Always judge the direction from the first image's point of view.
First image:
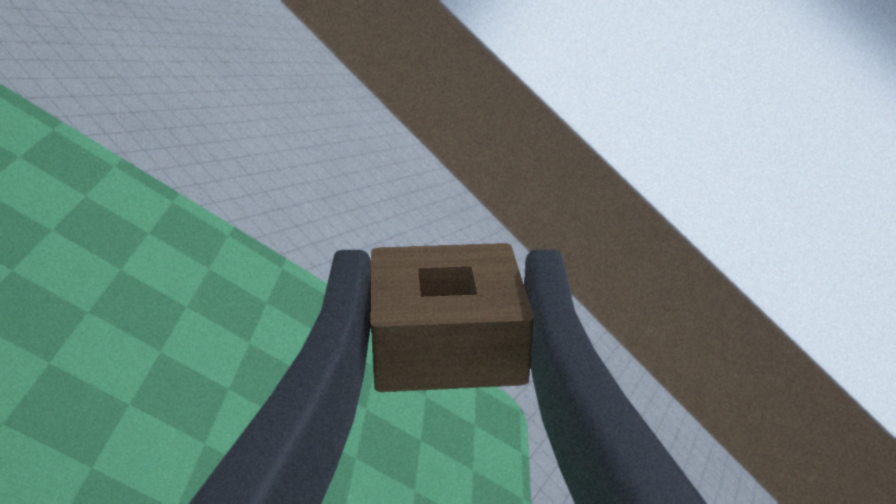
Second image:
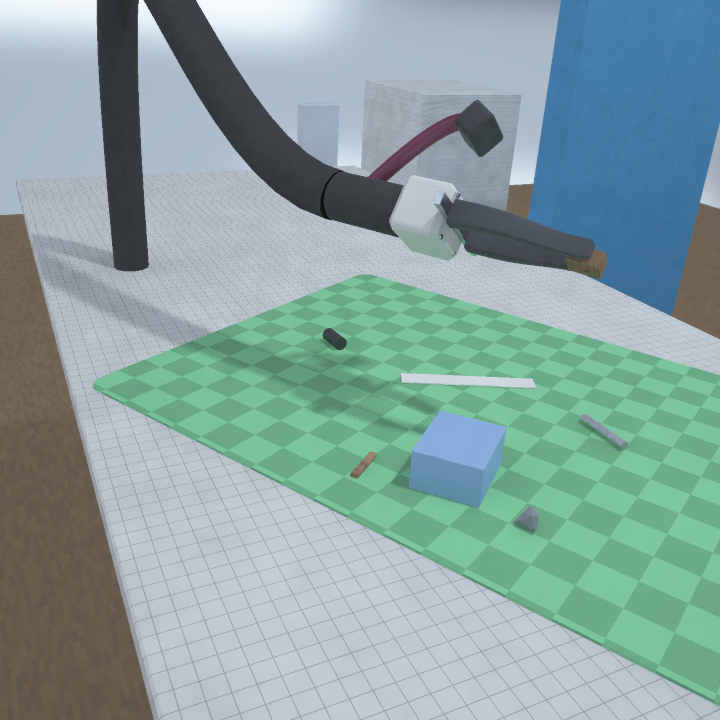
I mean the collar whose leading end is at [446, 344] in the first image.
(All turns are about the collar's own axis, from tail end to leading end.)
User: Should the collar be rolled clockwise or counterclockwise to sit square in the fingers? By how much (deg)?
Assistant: 5° clockwise
